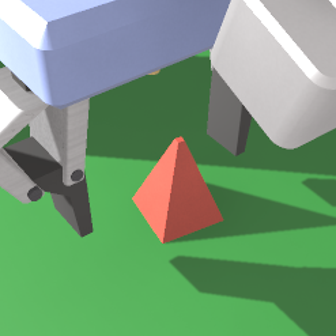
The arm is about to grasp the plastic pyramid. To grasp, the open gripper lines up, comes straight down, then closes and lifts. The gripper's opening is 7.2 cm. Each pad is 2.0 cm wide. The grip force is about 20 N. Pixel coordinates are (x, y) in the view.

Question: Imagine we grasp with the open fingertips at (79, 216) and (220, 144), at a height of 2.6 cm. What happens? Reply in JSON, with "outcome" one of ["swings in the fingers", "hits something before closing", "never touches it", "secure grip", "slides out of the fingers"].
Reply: {"outcome": "secure grip"}
